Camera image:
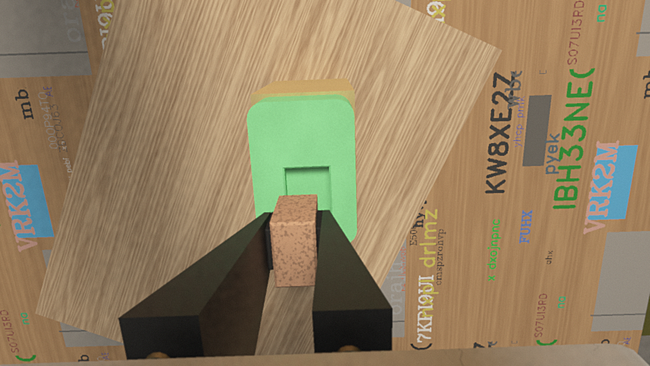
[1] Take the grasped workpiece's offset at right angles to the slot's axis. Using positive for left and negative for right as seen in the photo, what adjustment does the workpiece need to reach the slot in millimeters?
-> -2.0 mm
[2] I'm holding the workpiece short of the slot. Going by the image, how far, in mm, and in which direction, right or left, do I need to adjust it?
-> 2.0 mm, right
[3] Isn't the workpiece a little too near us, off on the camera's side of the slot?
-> Yes
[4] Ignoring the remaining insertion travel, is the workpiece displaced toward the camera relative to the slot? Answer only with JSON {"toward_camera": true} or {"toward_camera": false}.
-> {"toward_camera": true}
